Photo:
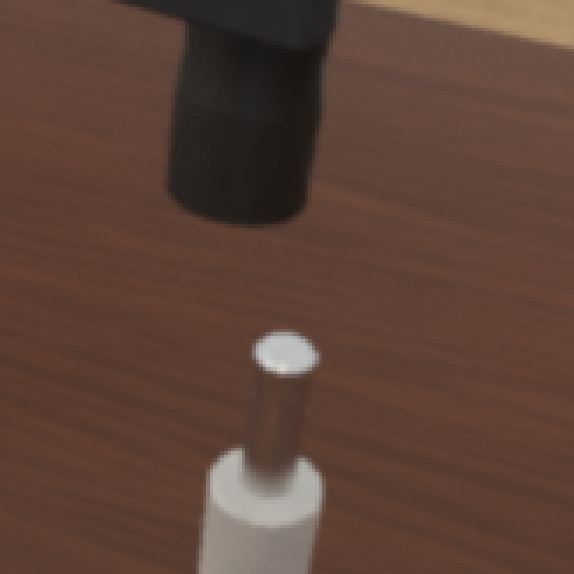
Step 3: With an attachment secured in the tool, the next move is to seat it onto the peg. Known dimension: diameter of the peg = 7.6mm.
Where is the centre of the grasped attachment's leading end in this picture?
x=236, y=193
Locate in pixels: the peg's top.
x=286, y=349
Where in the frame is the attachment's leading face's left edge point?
x=165, y=182
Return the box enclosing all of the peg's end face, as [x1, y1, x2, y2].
[260, 333, 311, 365]
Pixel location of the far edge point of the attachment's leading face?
x=241, y=162
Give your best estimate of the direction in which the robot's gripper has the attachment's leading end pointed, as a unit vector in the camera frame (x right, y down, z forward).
[-0.13, 0.77, 0.63]
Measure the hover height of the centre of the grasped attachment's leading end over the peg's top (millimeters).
25
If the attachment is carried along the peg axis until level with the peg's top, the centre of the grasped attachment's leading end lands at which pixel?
x=216, y=380
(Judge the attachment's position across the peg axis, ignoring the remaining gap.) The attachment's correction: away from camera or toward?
Away from the camera.
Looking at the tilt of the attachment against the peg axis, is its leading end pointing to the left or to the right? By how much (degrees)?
2° left
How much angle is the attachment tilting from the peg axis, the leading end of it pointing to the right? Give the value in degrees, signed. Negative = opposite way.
-2
